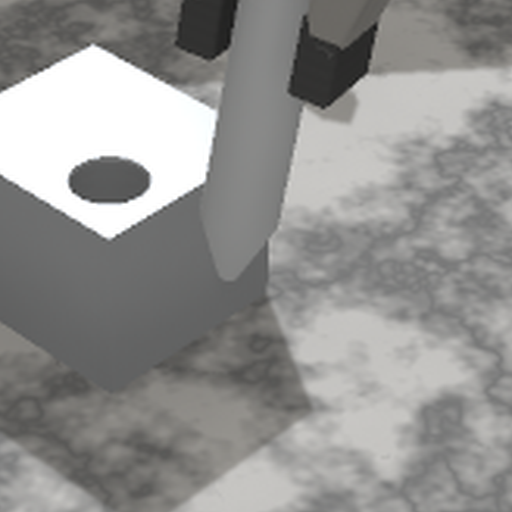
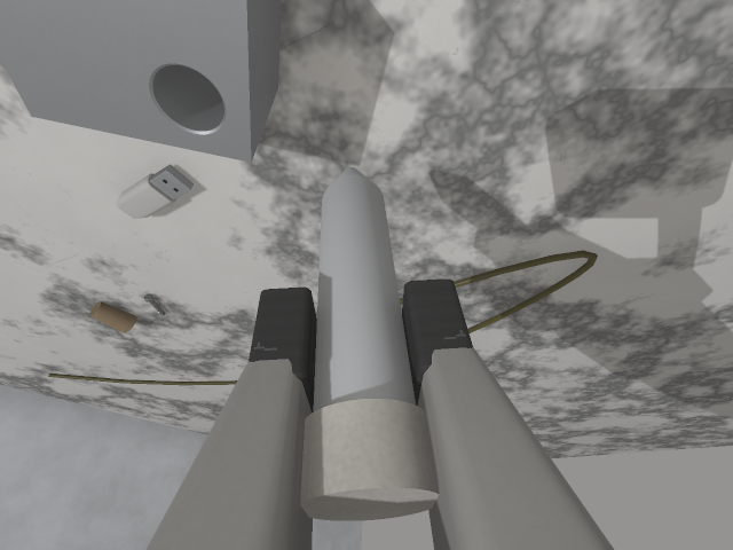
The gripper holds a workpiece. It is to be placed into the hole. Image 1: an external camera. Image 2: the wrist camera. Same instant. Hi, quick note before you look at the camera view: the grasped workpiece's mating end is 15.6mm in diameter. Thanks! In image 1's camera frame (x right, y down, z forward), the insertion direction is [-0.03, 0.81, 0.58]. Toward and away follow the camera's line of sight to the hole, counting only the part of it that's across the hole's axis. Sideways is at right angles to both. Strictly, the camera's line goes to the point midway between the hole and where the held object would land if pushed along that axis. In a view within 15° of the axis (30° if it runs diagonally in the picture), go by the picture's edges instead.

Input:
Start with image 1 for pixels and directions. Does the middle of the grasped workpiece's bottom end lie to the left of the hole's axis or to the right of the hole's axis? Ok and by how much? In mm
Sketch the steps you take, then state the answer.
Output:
Tip at (227, 275), hole at (109, 180)
Gap along the axis ≈ 2.7 mm
Pushed straight in, it lands at (227, 285)
Its miss has a component of 118.2 px right
Scale that way ≈ 4.91 px/mm
Offset = 118.2 / 4.91 = 24.1 mm
Final answer: Right, 24.1 mm
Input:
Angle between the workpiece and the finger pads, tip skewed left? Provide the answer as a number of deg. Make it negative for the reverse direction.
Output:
0
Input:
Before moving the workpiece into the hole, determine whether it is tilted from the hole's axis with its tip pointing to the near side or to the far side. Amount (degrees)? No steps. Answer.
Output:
Near side, 3°
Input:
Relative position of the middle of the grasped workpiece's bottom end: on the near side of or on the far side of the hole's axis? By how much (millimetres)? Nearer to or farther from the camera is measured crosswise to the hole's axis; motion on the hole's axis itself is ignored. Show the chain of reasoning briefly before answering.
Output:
Image 1: tip at (227, 275), hole at (109, 180)
Image 2: tip at (351, 173), hole at (188, 101)
Let g be the gap along the axis, d the offset away from image 1's camera, and s the offset to the right in image 1
s ≈ 24.1 mm
In image 1 it looks -19.1 mm out along the axis: 0.81 g + 0.58 d - 0.02 s = -19.1
In image 2 it looks 40.6 mm across the axis (right is positive): -0.97 d + 0.24 s = 40.6
Solving: g = 2.7 mm, d = -35.9 mm
Final answer: Near side, 35.9 mm
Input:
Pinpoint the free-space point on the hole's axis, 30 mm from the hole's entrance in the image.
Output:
(107, 59)
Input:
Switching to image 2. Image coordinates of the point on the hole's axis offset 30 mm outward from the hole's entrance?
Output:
(138, 182)
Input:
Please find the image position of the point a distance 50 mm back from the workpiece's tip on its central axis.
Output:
(359, 320)
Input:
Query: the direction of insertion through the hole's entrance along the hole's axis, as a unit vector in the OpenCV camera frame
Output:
[0.04, -0.81, 0.59]
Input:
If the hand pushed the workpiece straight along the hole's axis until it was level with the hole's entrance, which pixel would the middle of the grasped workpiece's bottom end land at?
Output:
(351, 167)
